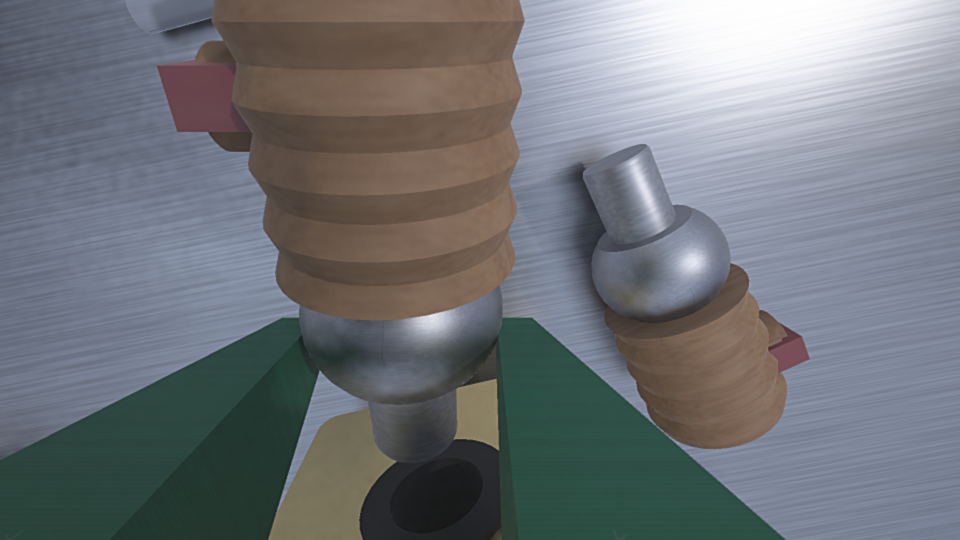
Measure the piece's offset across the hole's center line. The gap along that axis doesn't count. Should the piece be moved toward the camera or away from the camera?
toward the camera

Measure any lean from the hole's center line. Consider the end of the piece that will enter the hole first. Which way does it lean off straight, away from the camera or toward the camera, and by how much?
Away from the camera, 16°

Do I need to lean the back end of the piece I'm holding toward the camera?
No.

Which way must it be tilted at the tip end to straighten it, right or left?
right

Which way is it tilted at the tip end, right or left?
left

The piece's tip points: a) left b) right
a
